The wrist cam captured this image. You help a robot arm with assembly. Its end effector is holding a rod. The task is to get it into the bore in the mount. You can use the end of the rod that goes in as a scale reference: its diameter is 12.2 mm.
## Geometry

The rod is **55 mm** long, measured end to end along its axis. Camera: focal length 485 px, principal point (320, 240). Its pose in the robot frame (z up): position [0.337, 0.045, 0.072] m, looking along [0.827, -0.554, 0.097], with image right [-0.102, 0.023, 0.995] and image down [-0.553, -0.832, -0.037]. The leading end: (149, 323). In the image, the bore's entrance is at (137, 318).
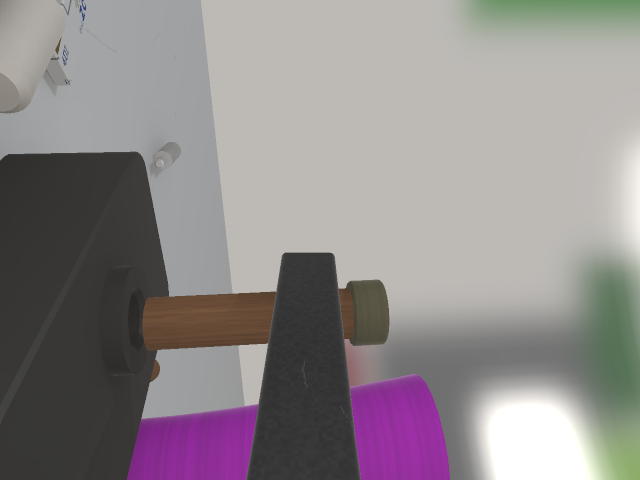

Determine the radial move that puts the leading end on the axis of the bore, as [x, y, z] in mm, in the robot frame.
[2.2, -0.3, 0.0]
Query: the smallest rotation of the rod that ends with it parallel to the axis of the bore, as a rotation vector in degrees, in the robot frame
[0, 0, 0]
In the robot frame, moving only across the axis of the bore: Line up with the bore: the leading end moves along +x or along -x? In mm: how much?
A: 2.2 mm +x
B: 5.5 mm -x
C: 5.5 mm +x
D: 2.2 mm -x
A
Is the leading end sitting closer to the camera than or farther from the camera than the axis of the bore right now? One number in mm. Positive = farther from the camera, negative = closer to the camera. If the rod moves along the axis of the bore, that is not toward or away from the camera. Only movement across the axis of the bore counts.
-1.8
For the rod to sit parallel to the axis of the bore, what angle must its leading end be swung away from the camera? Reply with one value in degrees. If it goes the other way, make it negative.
0
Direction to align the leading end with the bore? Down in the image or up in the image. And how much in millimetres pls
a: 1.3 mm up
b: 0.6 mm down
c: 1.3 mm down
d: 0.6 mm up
a
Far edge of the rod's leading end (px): (155, 323)
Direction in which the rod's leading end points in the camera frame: [-0.99, 0.04, -0.10]
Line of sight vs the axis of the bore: 75°
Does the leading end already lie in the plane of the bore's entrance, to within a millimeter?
No
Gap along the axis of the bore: 3.2 mm
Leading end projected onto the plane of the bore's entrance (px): (135, 324)
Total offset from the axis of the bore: 2.2 mm
